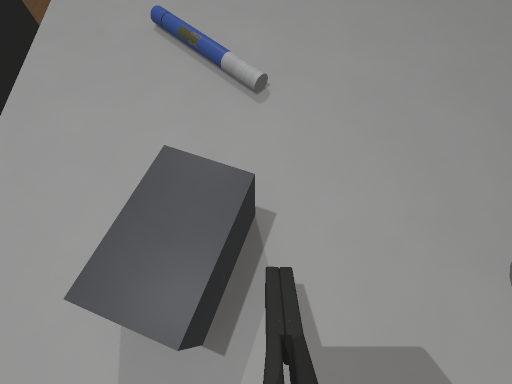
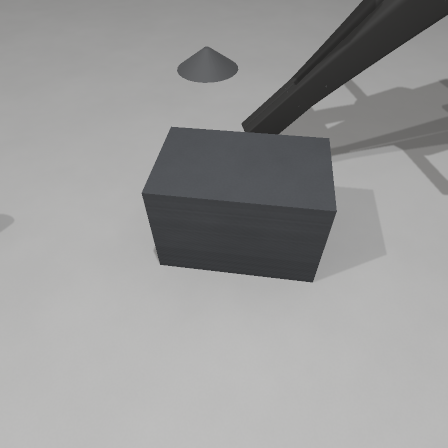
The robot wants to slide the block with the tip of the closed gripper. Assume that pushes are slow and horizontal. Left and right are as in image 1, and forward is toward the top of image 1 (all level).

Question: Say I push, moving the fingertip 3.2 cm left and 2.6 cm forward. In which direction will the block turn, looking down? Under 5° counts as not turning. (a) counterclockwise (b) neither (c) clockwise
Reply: a

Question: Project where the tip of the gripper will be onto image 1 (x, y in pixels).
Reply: (215, 228)

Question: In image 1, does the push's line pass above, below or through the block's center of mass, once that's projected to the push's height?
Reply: Above it

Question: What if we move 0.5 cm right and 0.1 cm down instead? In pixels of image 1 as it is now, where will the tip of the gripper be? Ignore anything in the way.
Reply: (289, 280)

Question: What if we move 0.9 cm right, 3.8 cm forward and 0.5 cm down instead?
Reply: (290, 210)

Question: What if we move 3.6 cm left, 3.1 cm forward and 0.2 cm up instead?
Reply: (207, 217)
